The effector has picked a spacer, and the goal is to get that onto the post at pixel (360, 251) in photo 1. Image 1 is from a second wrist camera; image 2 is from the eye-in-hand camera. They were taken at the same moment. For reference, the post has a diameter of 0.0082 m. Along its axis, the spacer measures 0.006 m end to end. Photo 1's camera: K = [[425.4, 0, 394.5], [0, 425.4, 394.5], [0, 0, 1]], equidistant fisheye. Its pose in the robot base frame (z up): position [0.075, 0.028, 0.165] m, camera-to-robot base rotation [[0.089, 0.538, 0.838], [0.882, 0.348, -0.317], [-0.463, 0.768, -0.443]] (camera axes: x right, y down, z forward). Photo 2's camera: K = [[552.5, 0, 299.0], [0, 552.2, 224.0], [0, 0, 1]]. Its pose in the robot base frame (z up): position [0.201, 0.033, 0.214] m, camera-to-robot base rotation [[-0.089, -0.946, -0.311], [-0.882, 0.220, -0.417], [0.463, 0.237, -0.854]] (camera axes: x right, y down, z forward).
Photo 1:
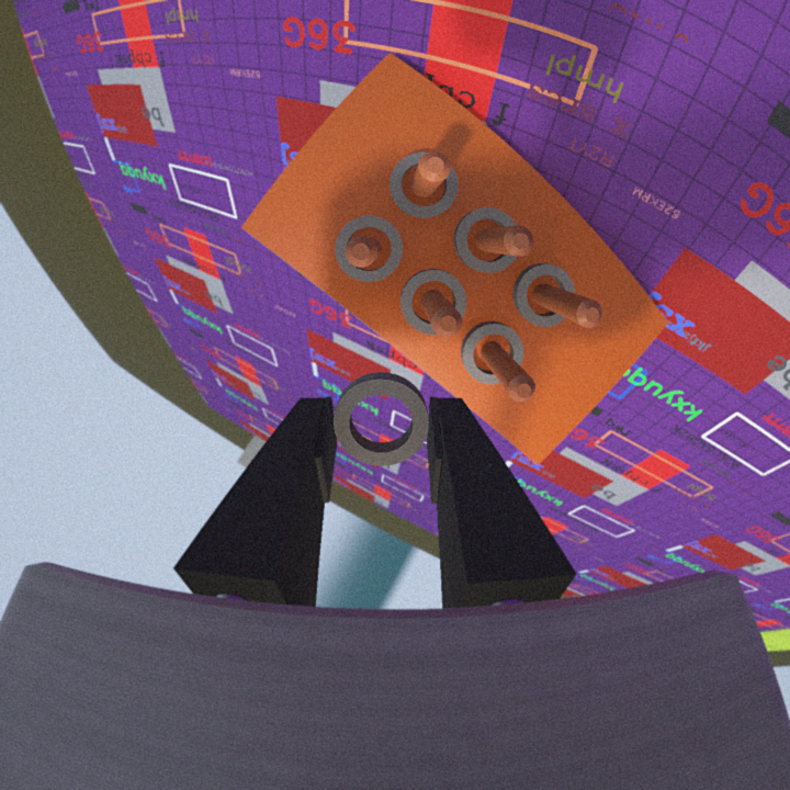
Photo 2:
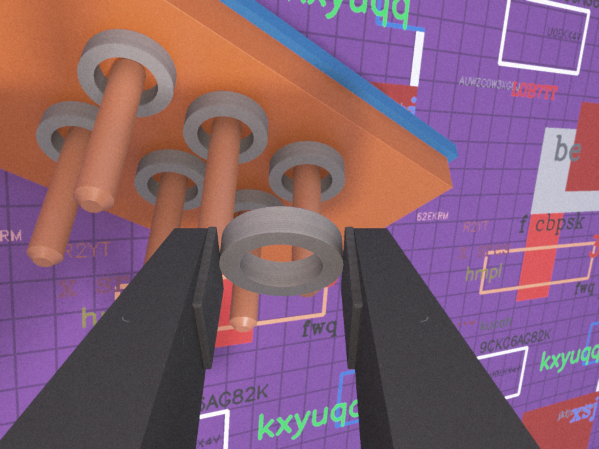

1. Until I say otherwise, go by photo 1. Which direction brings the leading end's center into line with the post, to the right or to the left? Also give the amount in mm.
5.1 mm left

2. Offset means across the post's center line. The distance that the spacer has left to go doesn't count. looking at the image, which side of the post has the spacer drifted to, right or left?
right

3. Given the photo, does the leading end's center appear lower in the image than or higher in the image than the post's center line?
Lower

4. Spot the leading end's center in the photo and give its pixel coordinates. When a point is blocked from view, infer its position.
(381,415)

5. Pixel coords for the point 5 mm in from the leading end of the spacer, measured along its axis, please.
(381,423)

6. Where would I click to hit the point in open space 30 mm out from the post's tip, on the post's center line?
(348,255)

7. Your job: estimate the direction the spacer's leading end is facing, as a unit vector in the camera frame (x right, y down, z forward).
[0.00, -0.35, 0.94]

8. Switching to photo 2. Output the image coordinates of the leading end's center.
(282,241)

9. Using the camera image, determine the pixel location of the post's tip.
(306,293)

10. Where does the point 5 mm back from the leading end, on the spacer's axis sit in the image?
(281,263)

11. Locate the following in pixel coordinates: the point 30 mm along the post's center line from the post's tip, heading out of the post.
(307,411)

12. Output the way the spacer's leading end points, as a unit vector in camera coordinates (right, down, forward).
[0.00, -0.82, 0.57]

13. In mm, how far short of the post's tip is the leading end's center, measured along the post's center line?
10.0 mm

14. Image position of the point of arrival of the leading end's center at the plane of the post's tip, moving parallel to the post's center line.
(283,199)

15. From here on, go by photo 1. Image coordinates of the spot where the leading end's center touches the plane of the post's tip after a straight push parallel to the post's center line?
(382,400)

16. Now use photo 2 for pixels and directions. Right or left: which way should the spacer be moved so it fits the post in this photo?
right

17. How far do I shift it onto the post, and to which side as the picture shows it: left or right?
5.5 mm to the right
